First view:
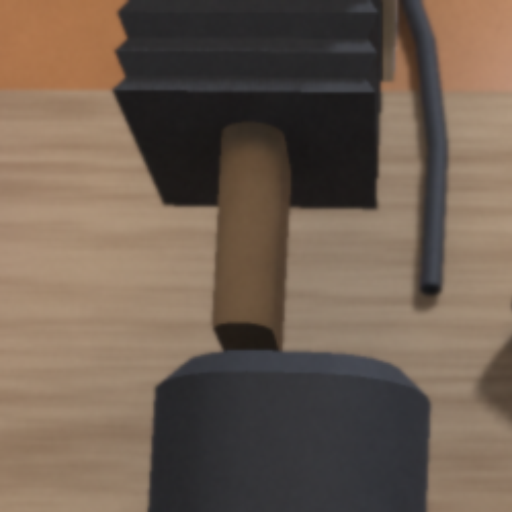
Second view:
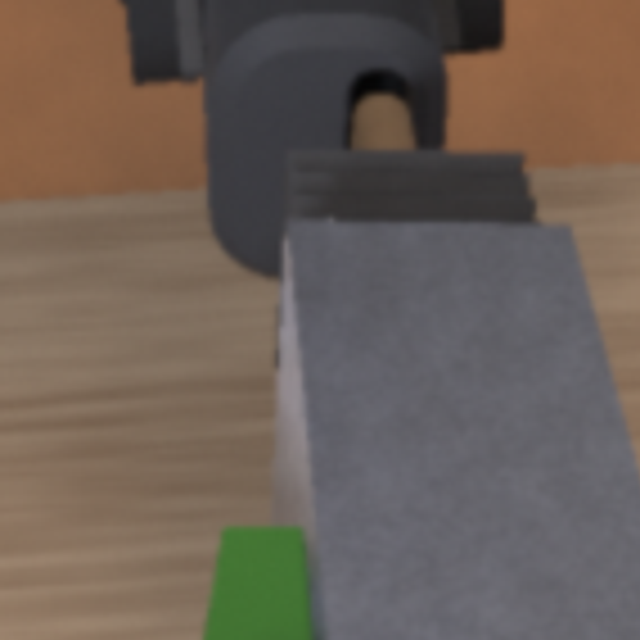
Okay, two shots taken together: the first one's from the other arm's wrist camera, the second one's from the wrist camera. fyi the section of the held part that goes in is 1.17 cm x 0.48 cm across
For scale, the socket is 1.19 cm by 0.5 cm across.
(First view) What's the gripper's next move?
It's lined up and straight, so guide it straight in.
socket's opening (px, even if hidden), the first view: (245, 378)
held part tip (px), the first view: (248, 343)
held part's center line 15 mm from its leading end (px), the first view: (257, 157)
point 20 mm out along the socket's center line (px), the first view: (257, 129)
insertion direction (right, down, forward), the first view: [-0.05, 1.00, -0.08]
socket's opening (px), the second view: (376, 130)
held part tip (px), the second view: (378, 149)
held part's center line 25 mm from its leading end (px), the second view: (411, 345)
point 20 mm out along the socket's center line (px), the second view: (401, 277)
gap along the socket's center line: 3 mm
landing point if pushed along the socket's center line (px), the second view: (375, 130)
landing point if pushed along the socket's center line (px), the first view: (246, 378)
